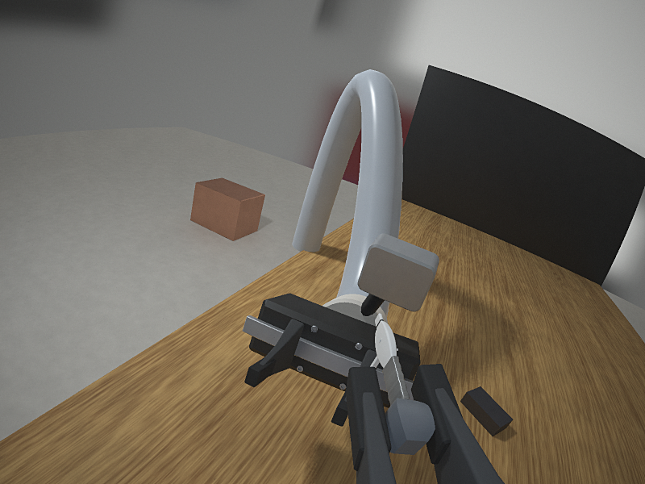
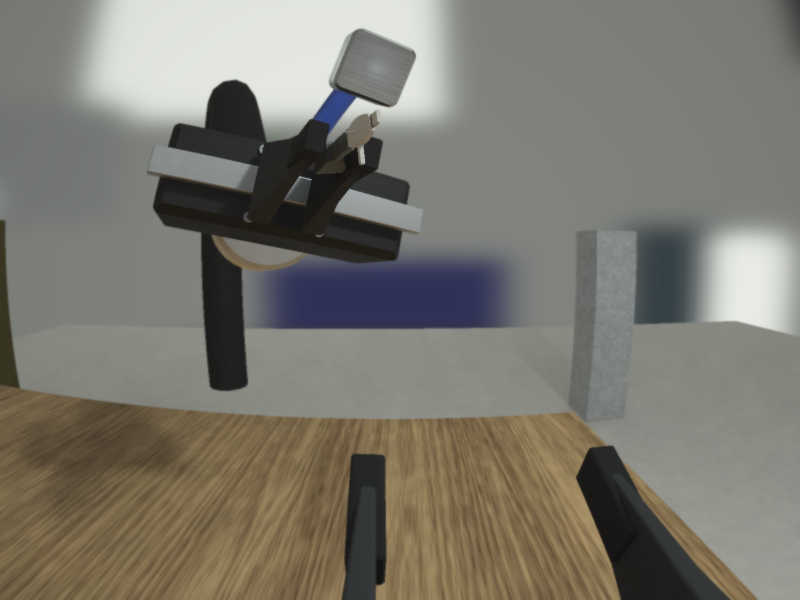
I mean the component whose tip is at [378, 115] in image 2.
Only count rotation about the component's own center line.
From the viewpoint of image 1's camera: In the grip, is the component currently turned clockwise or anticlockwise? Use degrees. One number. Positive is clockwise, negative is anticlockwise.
+17
